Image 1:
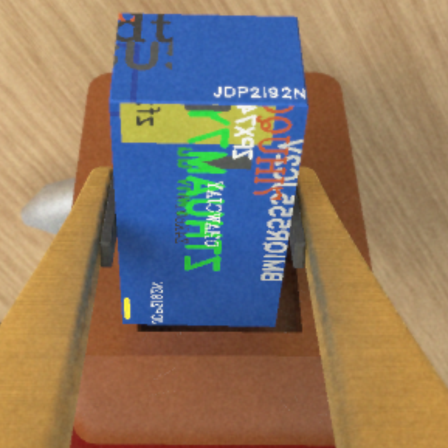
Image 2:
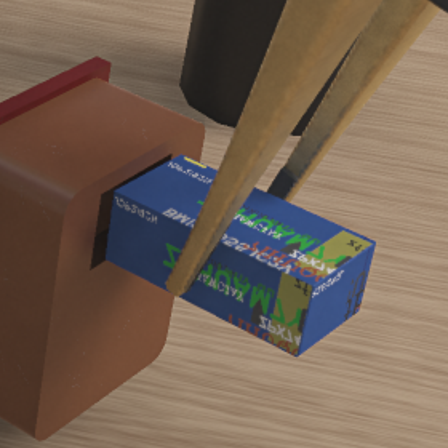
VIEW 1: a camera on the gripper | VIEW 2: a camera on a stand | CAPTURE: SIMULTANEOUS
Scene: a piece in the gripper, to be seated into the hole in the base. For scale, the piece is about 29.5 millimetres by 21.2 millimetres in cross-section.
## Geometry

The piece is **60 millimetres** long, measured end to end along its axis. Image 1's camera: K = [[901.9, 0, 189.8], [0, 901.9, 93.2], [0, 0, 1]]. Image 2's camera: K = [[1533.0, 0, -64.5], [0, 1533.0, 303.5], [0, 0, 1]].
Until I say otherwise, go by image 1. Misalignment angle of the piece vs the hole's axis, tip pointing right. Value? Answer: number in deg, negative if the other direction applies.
-2
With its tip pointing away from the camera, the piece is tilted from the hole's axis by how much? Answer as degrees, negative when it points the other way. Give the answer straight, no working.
1
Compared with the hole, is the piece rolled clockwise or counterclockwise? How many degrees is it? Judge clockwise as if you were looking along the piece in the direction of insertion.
0°
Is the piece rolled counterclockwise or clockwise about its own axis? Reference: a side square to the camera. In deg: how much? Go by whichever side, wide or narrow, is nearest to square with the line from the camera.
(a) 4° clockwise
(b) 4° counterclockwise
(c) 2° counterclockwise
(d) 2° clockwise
c
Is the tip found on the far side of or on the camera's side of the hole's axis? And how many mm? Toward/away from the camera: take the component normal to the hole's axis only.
0 mm
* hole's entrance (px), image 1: [218, 281]
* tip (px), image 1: [199, 280]
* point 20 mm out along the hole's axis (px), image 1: [220, 217]
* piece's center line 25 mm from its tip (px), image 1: [202, 201]
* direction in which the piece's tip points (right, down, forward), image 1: [-0.02, 0.72, 0.69]
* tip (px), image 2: [142, 205]
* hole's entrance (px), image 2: [131, 211]
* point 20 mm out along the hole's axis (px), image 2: [193, 241]
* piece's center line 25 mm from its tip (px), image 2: [219, 242]
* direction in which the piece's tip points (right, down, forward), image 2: [-0.73, -0.42, 0.55]
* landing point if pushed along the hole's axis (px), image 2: [140, 204]
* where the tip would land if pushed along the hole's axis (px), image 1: [199, 282]
